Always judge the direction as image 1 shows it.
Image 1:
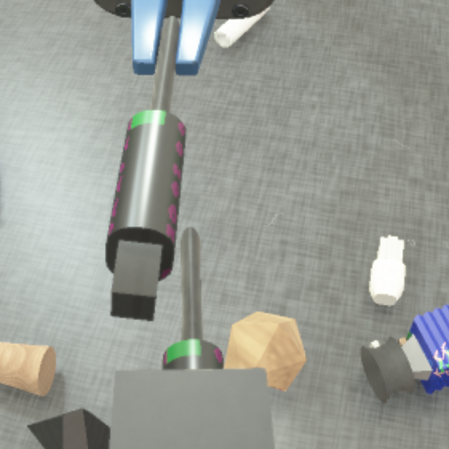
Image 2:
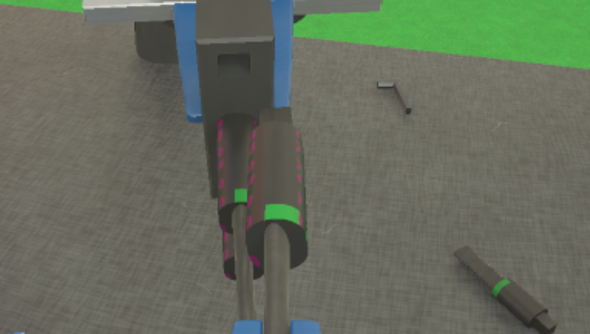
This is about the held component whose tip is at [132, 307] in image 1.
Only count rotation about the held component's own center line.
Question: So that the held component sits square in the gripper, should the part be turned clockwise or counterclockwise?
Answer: Counterclockwise
